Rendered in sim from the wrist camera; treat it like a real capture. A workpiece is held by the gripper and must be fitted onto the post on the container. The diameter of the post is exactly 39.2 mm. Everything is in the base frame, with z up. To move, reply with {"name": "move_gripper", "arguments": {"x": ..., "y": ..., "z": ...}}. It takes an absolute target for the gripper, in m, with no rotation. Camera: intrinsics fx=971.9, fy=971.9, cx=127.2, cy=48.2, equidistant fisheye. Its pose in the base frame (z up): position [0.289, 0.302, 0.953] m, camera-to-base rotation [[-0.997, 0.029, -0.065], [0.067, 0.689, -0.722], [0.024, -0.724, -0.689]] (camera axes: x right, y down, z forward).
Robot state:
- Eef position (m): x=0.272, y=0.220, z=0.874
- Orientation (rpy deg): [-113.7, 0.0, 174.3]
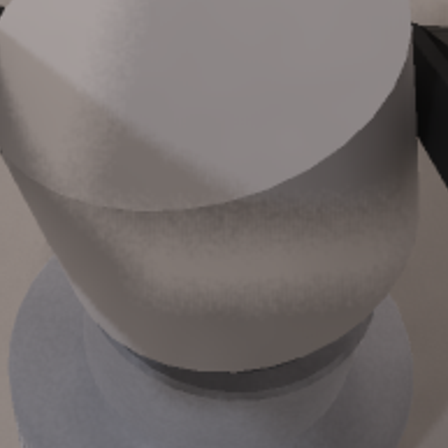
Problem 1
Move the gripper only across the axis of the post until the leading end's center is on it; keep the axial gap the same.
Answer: {"name": "move_gripper", "arguments": {"x": 0.272, "y": 0.222, "z": 0.874}}

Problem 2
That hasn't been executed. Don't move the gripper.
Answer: {"name": "move_gripper", "arguments": {"x": 0.272, "y": 0.220, "z": 0.874}}
